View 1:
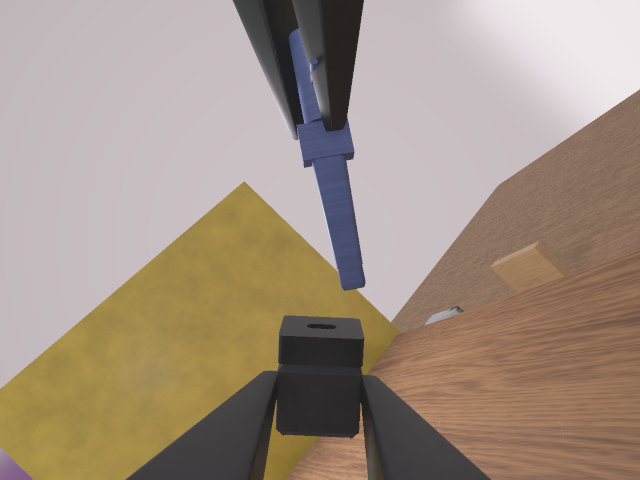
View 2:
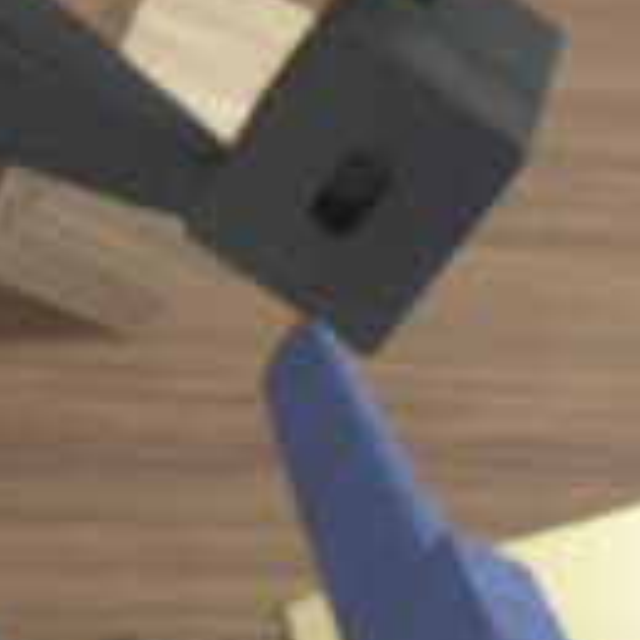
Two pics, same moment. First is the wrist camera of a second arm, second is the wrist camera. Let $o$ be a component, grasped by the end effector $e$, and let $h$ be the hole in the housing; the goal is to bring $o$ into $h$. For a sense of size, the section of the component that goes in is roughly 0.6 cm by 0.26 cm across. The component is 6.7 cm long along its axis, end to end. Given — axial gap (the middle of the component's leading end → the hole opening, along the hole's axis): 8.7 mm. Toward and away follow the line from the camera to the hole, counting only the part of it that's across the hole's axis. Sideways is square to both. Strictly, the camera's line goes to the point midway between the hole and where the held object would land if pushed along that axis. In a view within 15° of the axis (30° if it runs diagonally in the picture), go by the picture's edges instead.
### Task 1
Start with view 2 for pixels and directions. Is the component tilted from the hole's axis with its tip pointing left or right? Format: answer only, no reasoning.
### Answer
Left

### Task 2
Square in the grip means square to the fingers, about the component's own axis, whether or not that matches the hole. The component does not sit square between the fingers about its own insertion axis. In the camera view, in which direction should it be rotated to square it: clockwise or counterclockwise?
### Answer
Counterclockwise

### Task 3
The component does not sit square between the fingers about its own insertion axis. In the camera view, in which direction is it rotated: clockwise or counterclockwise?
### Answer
Clockwise

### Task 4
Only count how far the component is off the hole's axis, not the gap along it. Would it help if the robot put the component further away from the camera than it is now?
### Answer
No

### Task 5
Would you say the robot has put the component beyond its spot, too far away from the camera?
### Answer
Yes
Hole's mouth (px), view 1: (321, 326)
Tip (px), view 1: (354, 288)
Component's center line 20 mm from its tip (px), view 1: (338, 207)
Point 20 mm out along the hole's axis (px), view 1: (325, 241)
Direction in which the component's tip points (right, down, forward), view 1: [0.18, 0.96, -0.20]
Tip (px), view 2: (291, 353)
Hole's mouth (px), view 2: (351, 192)
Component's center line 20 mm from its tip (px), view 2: (363, 519)
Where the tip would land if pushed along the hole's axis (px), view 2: (319, 292)
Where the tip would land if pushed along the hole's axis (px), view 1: (352, 324)

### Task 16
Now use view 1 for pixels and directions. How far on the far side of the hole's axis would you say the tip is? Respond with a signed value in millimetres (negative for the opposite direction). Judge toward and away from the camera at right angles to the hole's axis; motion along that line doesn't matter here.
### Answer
2.5

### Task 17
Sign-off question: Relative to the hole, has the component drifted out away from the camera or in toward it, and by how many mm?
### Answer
Out away from the camera, 2.5 mm
